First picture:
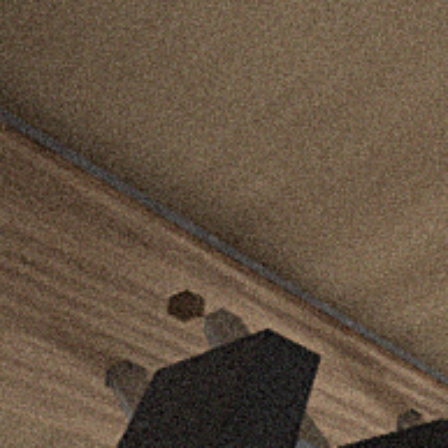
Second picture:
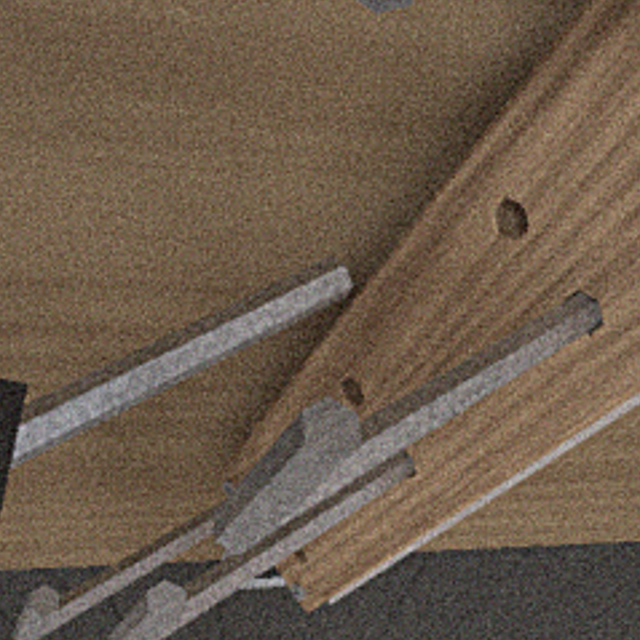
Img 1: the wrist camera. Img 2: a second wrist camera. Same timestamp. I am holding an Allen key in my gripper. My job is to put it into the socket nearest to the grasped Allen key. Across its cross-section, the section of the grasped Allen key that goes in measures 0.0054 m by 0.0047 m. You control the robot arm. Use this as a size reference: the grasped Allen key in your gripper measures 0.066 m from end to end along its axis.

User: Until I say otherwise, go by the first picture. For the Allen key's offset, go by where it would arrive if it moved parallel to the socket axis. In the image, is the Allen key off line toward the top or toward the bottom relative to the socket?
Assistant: Toward the top

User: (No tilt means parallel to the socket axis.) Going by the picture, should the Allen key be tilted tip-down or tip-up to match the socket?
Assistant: tip-up

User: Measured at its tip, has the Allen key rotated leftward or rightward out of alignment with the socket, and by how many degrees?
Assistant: Rightward, 5.6°

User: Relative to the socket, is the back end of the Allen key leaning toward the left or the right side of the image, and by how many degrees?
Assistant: Toward the left side, 5.6 degrees

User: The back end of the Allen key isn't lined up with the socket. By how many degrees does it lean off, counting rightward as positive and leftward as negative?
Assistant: -5.6°
